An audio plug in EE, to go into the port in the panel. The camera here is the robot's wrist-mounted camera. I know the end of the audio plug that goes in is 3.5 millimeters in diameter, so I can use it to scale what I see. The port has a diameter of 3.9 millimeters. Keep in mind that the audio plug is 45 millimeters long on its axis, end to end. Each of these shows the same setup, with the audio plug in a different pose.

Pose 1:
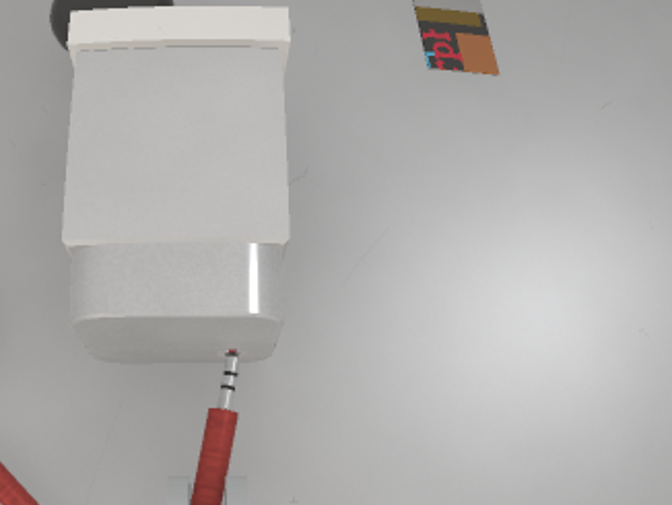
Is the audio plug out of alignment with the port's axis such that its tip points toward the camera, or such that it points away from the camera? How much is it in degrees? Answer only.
0 degrees

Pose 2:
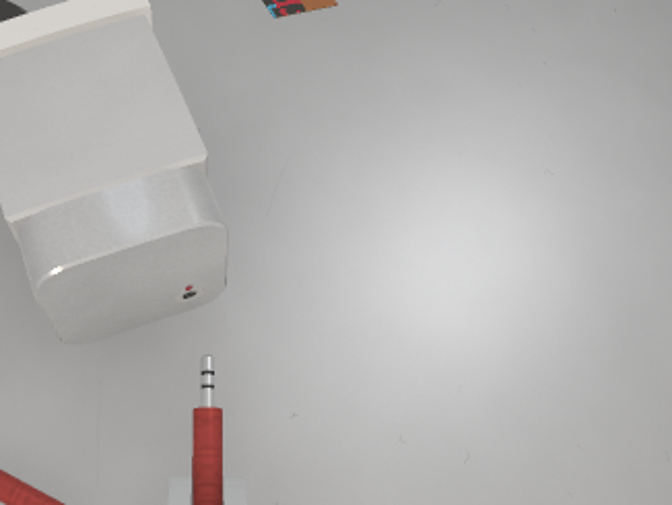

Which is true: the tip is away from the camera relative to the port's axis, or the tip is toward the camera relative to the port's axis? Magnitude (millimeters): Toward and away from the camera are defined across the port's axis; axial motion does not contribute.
1.8 mm away

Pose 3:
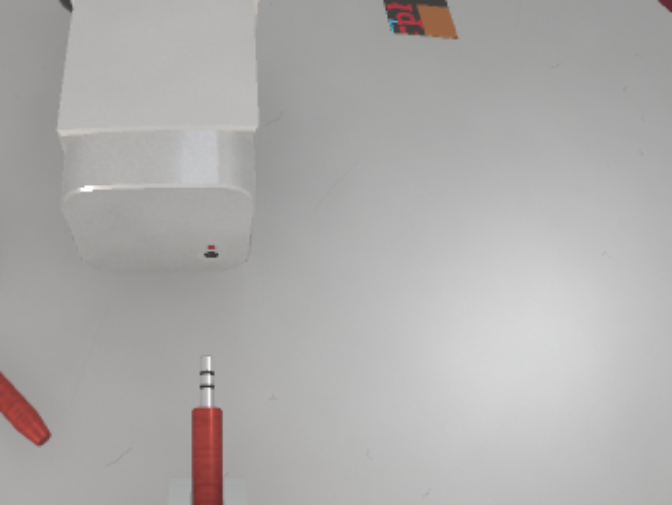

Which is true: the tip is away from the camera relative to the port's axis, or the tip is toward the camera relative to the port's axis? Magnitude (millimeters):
0.5 mm toward

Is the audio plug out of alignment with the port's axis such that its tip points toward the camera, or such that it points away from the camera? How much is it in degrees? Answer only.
0 degrees

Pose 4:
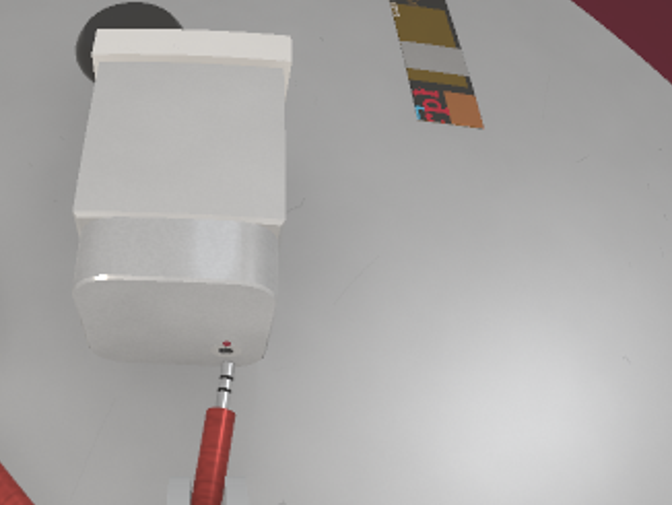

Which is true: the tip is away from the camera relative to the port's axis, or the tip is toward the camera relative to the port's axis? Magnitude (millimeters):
4.1 mm away

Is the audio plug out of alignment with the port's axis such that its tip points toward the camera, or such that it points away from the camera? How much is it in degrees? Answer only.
2 degrees away
